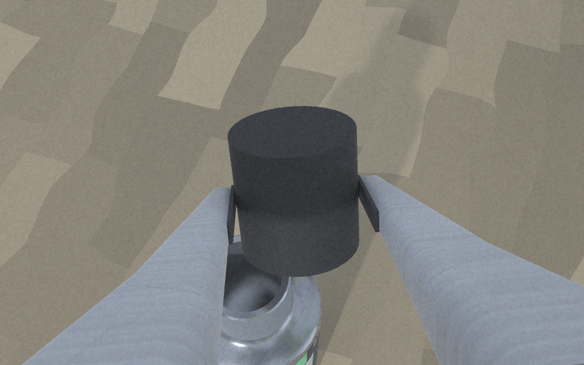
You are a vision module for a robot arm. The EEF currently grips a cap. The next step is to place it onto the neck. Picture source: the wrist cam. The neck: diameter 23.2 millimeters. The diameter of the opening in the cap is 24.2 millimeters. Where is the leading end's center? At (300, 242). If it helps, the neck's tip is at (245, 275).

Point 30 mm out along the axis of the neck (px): (234, 226)
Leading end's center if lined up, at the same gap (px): (241, 259)
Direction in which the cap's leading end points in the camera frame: [0.07, 0.88, 0.47]
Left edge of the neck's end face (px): (201, 280)
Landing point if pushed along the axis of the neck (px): (300, 259)

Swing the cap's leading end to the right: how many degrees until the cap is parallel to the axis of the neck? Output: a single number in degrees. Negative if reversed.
0
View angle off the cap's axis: 56°
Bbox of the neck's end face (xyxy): [201, 235, 288, 318]
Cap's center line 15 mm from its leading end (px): (296, 187)
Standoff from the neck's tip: 11 mm

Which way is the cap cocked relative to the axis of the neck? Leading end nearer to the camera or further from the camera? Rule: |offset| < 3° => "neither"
Nearer

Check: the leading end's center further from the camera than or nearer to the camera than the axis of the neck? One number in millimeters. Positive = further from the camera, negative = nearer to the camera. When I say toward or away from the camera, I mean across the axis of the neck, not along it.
3

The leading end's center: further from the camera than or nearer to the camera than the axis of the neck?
Further
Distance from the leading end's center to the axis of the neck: 15 mm
